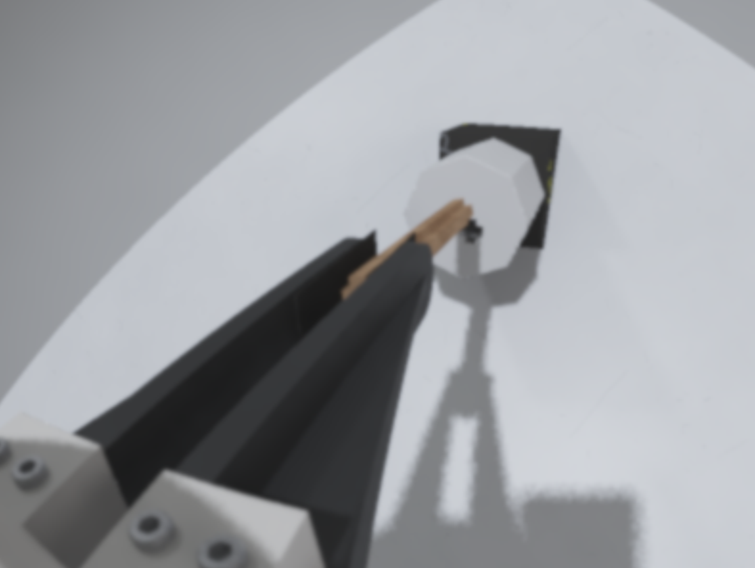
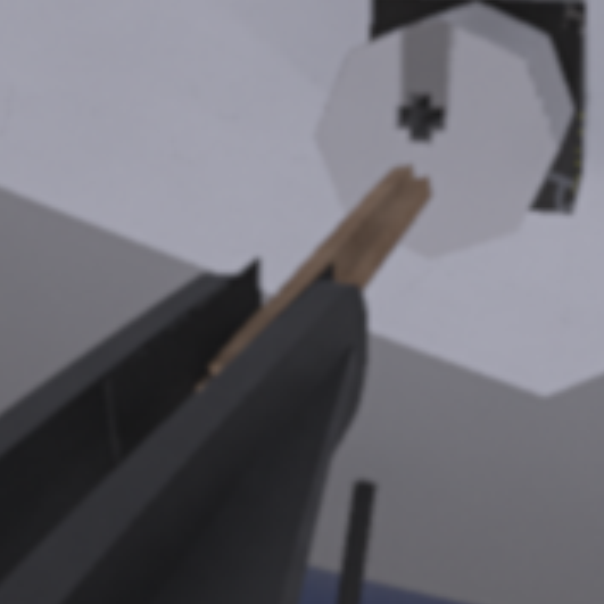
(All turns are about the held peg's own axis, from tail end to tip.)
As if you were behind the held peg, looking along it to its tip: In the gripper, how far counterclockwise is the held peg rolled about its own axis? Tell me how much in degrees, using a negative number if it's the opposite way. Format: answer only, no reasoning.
12.0

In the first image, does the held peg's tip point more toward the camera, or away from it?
away
